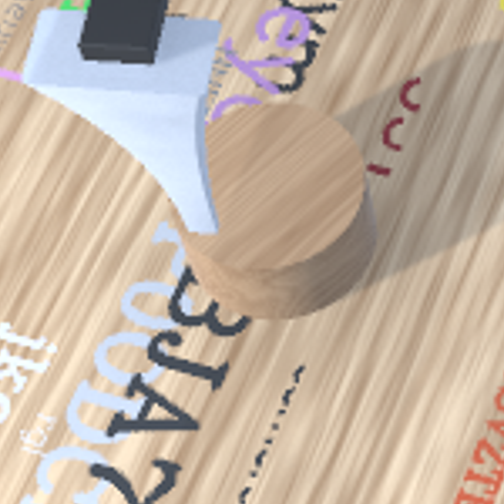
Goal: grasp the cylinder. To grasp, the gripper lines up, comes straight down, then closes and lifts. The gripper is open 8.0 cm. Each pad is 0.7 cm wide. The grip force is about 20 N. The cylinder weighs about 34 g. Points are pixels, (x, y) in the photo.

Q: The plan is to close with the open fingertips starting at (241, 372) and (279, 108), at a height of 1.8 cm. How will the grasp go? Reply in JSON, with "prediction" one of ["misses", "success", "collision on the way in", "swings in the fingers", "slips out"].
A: {"prediction": "success"}
